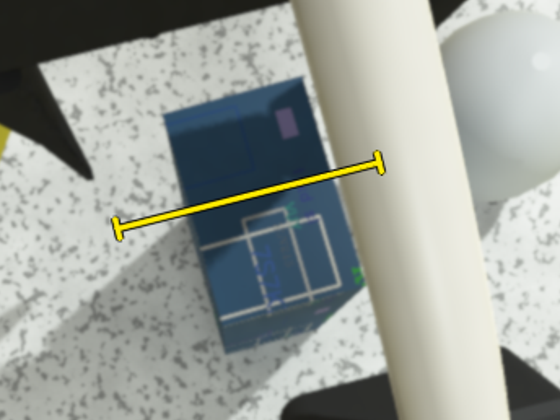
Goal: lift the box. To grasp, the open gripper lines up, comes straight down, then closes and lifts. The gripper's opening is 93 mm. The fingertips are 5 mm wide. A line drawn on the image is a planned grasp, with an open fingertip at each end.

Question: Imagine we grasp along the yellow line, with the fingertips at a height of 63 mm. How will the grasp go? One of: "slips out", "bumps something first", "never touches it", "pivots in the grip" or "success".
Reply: success
